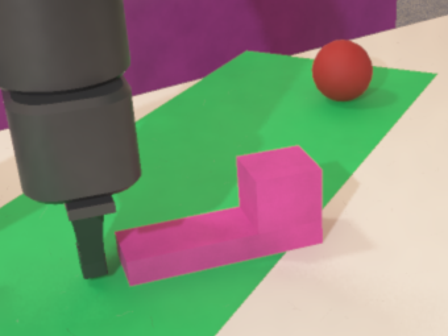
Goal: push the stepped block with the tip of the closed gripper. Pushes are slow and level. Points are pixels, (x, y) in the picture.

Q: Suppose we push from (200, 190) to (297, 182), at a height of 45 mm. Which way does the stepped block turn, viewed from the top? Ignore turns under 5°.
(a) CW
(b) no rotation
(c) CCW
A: c
